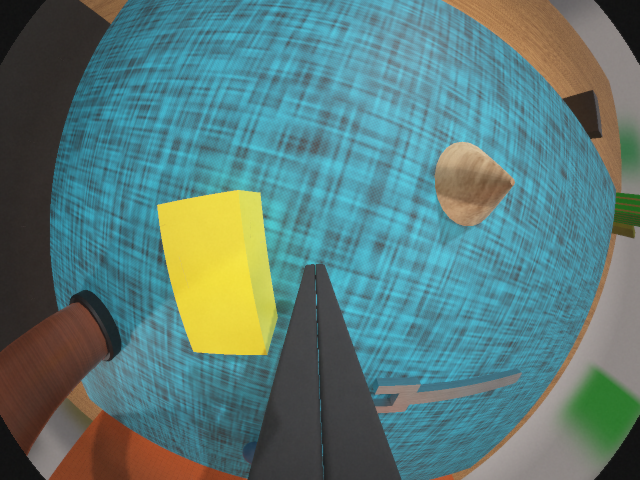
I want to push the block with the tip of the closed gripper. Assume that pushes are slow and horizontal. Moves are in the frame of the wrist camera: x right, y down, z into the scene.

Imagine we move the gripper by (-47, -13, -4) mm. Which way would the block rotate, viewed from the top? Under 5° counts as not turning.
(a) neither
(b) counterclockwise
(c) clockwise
b
